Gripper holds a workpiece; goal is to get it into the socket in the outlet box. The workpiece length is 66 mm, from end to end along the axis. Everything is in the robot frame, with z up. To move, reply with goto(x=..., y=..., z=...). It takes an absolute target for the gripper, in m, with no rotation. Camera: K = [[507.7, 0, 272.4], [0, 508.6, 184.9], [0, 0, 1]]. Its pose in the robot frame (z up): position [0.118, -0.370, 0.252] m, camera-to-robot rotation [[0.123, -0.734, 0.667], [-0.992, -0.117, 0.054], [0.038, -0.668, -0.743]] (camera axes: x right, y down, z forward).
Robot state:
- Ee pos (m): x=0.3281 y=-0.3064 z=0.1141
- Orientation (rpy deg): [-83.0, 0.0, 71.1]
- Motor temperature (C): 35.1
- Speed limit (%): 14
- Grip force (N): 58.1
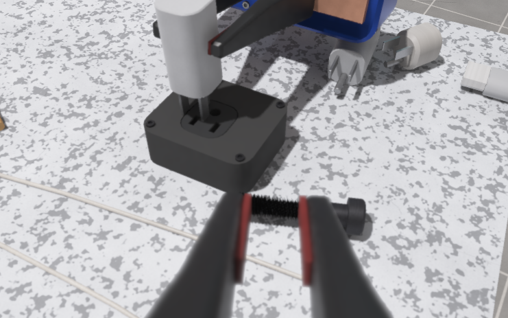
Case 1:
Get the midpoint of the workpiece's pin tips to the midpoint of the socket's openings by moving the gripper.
goto(x=0.3223, y=-0.3128, z=0.1135)
